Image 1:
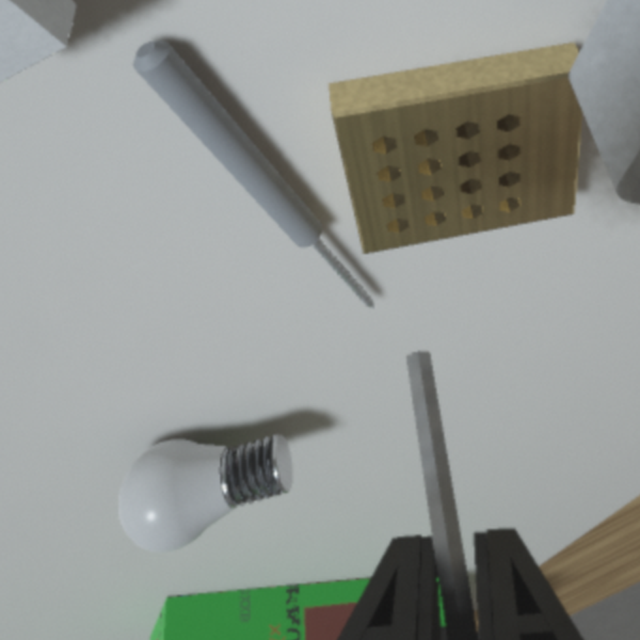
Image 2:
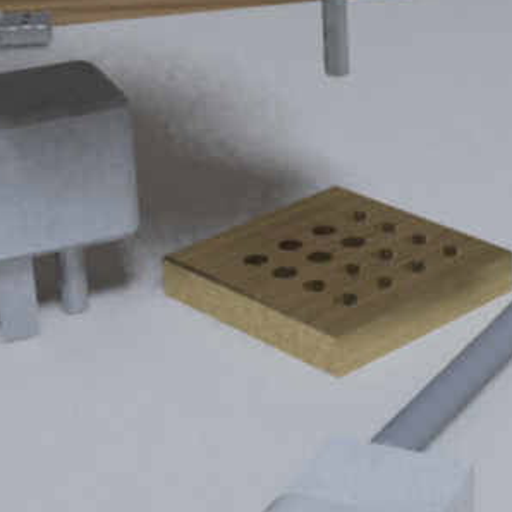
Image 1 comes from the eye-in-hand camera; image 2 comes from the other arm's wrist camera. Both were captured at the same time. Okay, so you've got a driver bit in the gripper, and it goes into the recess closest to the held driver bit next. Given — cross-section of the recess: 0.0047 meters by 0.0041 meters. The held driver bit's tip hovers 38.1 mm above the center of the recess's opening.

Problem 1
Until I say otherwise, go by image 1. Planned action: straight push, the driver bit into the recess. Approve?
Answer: Yes. It's lined up and straight, so slide it straight in.
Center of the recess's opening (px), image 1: (384, 145)
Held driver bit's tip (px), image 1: (418, 356)
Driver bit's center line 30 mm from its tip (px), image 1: (459, 615)
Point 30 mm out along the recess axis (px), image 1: (409, 302)
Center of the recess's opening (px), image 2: (346, 299)
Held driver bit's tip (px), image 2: (337, 73)
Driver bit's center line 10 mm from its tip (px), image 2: (334, 10)
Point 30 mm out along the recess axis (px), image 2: (339, 124)
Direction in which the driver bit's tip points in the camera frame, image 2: [0.05, 0.91, 0.41]
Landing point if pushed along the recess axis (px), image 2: (345, 299)
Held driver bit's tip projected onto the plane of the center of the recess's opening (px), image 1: (384, 145)
